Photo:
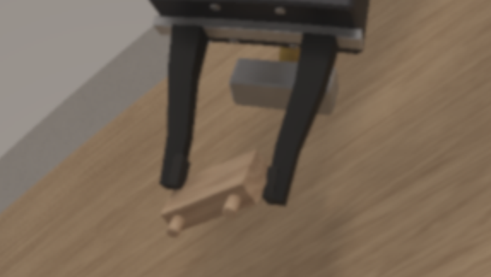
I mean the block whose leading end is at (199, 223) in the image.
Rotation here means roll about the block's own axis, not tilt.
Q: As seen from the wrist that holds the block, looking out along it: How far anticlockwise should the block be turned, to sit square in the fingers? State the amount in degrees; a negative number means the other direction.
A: 30
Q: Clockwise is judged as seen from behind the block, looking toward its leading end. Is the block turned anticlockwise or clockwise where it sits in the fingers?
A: Clockwise
